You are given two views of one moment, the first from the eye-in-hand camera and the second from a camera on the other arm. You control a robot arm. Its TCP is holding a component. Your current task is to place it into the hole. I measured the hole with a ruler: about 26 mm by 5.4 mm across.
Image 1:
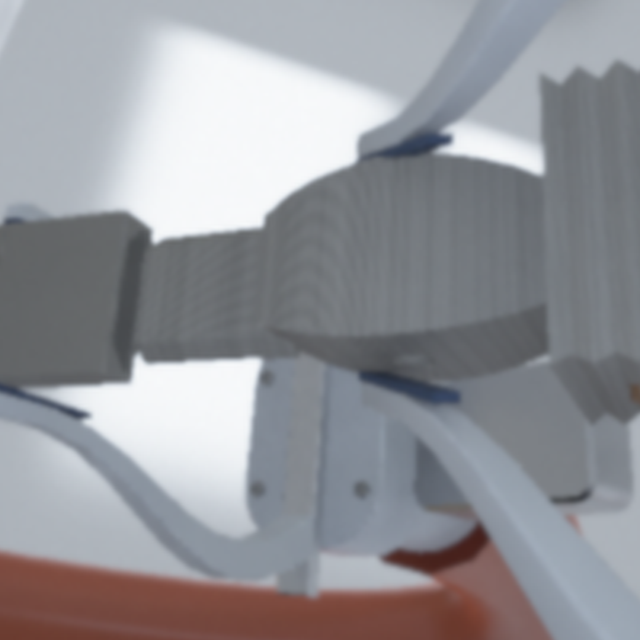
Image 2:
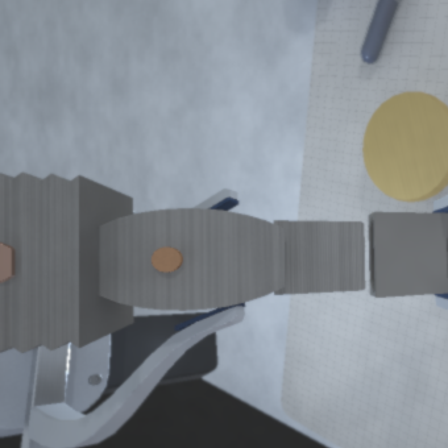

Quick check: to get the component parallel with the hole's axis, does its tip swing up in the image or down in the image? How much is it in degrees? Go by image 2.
0 deg
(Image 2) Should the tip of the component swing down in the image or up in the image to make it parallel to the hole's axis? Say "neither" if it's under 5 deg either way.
neither
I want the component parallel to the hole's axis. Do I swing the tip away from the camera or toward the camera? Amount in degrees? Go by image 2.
0 deg
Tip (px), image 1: (145, 297)
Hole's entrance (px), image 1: (131, 296)
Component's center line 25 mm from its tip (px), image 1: (274, 285)
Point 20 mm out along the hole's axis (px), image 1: (231, 287)
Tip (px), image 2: (363, 256)
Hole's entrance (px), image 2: (371, 254)
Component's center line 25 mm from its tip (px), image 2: (288, 257)
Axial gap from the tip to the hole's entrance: 2.9 mm
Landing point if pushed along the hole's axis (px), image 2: (371, 255)
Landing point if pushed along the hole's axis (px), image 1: (131, 298)
